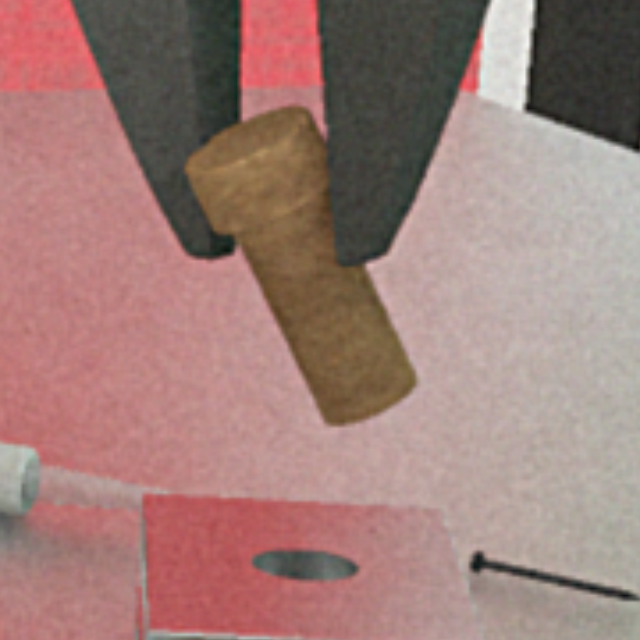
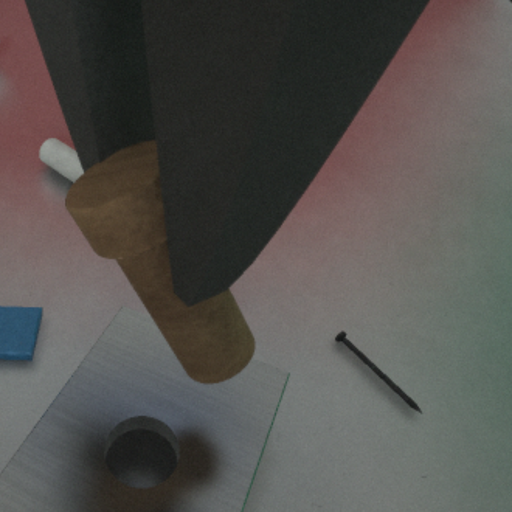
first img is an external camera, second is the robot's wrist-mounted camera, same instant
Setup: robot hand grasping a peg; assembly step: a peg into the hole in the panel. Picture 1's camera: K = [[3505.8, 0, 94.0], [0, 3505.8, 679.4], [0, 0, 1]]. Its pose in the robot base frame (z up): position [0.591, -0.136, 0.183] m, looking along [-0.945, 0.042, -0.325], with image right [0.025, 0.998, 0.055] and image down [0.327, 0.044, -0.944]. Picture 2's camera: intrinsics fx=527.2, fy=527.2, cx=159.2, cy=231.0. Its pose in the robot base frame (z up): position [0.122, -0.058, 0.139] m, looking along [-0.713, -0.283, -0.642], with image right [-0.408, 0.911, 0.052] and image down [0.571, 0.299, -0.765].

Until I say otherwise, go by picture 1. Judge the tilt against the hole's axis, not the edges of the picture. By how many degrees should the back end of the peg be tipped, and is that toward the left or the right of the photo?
28°, toward the right.

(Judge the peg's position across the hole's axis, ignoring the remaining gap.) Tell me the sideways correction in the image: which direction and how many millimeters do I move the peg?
Left, 8.2 mm

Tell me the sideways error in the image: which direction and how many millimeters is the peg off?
Right, 8.2 mm

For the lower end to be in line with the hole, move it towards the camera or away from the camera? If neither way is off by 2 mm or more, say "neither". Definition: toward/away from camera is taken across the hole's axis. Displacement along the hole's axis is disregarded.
Towards

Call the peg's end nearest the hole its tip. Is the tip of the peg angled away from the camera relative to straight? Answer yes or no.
yes

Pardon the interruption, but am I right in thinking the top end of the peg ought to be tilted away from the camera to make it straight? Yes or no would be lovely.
Yes
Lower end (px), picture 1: (370,398)
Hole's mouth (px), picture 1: (305,564)
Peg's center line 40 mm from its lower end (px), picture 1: (266,179)
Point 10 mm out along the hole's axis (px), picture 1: (310,503)
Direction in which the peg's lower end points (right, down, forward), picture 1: [0.43, 0.82, 0.37]
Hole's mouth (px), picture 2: (142,450)
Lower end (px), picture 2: (218,352)
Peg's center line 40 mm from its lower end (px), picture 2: (136,206)
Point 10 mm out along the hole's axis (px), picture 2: (143,427)
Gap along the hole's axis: 23.2 mm
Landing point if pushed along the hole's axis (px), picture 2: (207,410)
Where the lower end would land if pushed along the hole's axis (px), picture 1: (359,538)
